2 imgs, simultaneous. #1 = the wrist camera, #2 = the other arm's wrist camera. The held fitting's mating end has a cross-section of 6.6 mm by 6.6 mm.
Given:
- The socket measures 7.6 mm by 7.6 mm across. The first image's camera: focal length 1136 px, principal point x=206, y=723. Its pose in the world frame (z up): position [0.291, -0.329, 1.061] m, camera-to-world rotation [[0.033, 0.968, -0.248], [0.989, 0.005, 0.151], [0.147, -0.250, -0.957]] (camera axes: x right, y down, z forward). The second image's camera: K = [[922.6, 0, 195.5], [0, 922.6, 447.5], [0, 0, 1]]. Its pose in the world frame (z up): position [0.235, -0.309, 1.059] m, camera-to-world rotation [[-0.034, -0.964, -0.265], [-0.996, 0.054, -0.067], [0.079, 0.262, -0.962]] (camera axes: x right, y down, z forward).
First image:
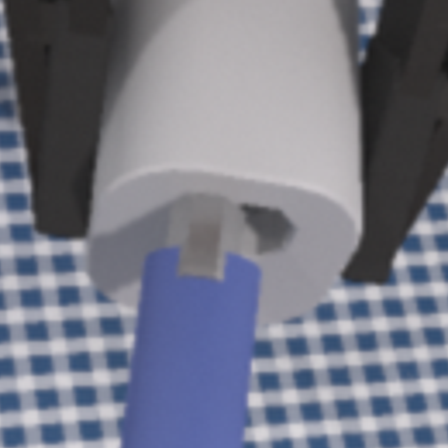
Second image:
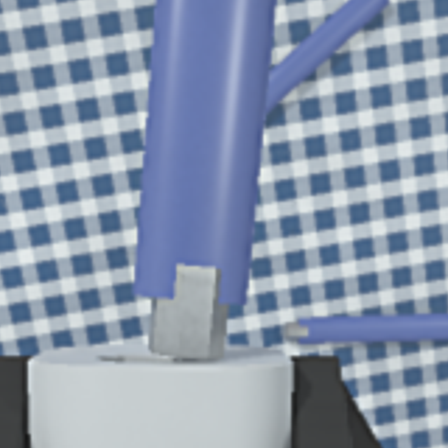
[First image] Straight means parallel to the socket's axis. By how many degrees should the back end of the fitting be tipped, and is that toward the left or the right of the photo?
5°, toward the right.

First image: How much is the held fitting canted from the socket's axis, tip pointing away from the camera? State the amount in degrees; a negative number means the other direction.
+1

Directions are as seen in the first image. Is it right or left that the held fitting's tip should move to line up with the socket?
Right

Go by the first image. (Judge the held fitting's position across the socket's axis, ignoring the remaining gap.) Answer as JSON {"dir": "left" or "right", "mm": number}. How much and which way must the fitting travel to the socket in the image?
{"dir": "right", "mm": 3.8}

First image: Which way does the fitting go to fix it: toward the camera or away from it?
Away from the camera, 3.0 mm.

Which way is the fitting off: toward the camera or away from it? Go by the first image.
Toward the camera, 3.0 mm.

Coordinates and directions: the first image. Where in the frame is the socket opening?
x=250, y=233

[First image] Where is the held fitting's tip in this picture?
x=208, y=217

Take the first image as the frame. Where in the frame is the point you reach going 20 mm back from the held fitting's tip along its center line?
x=184, y=421

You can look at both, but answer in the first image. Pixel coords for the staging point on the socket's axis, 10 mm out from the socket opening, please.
x=249, y=332

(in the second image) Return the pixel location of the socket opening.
x=138, y=358

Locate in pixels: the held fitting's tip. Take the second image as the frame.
x=185, y=355

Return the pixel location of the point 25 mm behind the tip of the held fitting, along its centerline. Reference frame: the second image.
x=210, y=68

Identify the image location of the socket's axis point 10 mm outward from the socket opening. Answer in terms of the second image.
x=137, y=249

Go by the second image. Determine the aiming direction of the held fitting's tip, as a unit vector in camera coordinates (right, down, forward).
[-0.09, 0.98, 0.18]

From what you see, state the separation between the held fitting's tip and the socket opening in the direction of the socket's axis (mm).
0.4 mm

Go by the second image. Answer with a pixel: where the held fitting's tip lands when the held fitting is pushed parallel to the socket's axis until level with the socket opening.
x=185, y=360

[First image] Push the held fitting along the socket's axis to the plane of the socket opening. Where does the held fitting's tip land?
x=209, y=212
